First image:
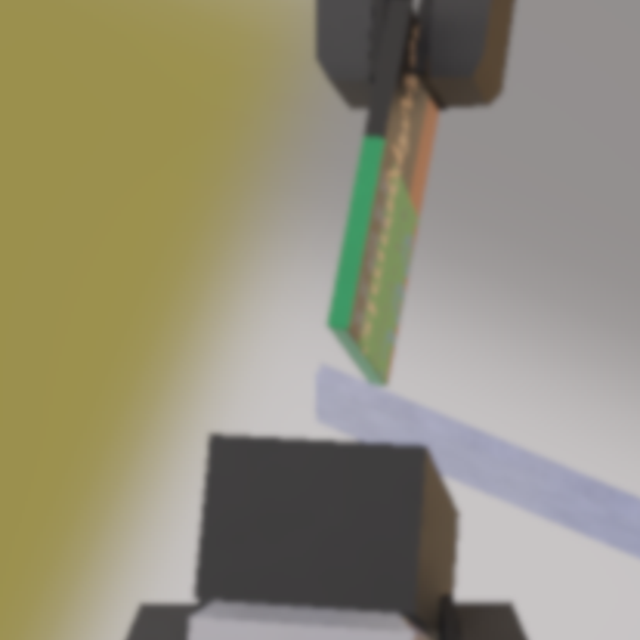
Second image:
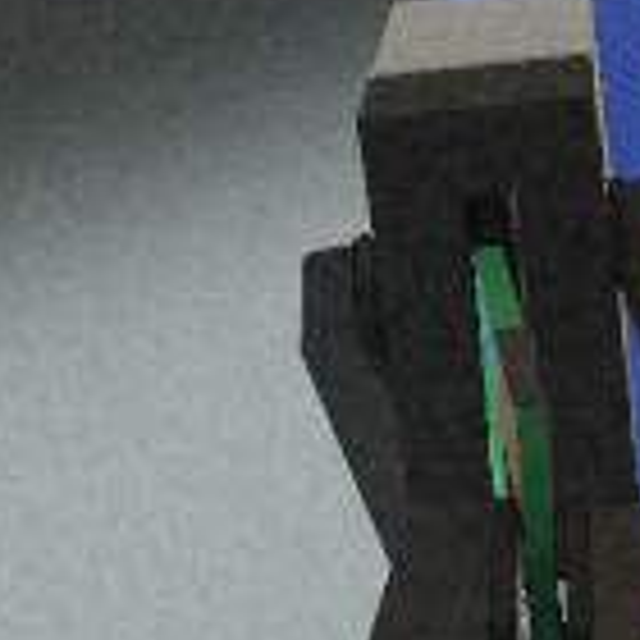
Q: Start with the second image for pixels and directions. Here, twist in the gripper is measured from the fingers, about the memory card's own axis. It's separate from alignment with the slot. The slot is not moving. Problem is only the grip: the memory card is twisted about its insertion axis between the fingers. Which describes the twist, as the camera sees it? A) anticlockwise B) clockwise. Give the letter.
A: A
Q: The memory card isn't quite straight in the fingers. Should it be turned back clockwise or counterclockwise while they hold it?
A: It should be turned back clockwise, 5 degrees.
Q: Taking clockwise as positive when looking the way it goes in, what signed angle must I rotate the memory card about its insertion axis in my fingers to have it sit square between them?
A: 5°
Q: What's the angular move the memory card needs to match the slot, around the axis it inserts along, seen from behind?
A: 2 degrees counterclockwise
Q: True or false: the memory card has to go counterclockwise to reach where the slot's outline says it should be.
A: True.
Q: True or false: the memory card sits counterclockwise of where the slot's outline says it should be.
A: False.
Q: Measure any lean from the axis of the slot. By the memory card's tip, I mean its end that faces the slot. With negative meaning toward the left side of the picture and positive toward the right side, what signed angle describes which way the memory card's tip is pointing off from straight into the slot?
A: -6°
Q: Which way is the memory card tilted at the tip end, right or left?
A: Left
